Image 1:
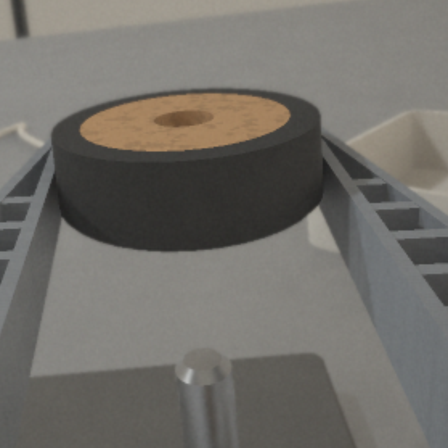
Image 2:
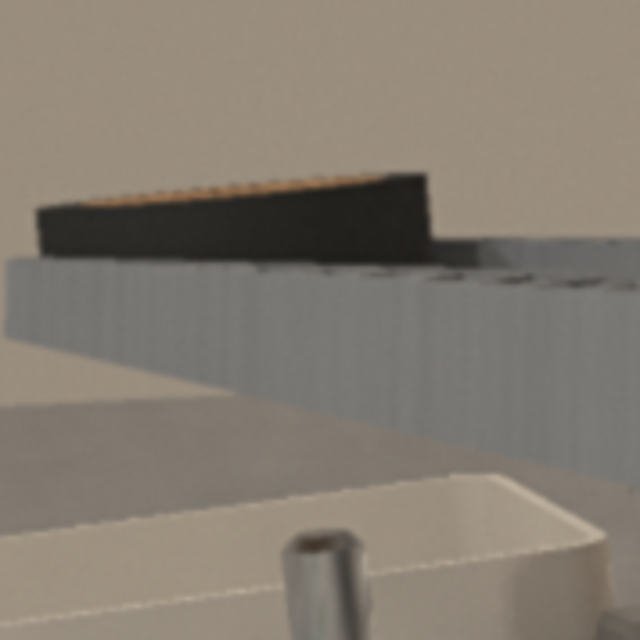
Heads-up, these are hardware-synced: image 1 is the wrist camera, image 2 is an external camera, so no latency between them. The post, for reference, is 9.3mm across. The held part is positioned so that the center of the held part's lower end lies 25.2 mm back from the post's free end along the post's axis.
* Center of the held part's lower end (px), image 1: (190, 194)
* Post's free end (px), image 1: (202, 358)
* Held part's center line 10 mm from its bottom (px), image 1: (185, 137)
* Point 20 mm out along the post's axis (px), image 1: (189, 244)
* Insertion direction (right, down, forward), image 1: [0.11, 0.98, 0.18]
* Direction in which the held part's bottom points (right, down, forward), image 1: [0.09, 0.98, 0.19]
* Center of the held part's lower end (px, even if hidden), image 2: (242, 309)
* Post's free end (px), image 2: (320, 532)
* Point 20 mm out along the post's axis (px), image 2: (299, 353)
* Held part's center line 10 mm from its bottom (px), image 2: (233, 220)
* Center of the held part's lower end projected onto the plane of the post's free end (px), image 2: (268, 531)
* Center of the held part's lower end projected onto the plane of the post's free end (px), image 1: (204, 330)
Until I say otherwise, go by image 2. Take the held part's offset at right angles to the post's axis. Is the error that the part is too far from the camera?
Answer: Yes
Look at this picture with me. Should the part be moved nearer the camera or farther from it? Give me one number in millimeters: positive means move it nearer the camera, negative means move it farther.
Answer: +6 mm
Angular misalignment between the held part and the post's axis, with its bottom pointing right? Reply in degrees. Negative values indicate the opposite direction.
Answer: -1.4
